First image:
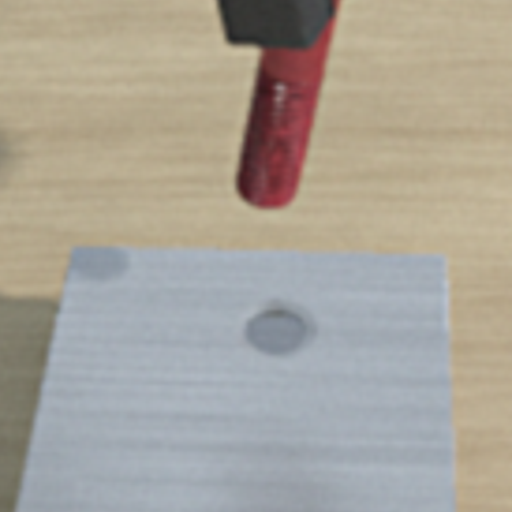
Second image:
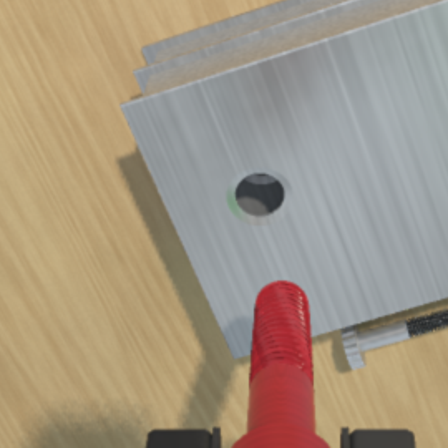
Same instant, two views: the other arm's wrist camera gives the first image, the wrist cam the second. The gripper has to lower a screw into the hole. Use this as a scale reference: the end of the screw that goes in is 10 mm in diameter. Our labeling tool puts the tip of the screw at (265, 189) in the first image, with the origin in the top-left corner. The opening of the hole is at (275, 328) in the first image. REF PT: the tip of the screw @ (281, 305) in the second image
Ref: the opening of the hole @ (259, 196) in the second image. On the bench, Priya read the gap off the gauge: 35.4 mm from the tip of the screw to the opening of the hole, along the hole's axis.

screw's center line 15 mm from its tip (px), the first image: (280, 116)
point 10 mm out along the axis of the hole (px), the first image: (274, 286)
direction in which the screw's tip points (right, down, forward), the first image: [-0.12, 0.64, 0.75]
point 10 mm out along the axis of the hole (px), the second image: (258, 224)
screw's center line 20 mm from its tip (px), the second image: (281, 372)
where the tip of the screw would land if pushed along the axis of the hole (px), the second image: (281, 193)
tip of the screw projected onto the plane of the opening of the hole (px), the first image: (269, 348)
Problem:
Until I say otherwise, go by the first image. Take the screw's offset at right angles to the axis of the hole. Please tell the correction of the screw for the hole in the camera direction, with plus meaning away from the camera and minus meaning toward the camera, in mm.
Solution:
+4.7 mm
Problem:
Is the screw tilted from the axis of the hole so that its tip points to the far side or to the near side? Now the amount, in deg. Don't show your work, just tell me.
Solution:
4° to the far side
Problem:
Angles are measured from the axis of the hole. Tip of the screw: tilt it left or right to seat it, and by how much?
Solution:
Right by 10°
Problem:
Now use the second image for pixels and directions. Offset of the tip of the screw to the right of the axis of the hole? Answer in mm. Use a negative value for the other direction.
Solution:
4.7
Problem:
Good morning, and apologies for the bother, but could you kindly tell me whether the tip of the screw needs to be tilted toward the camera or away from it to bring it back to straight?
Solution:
Toward
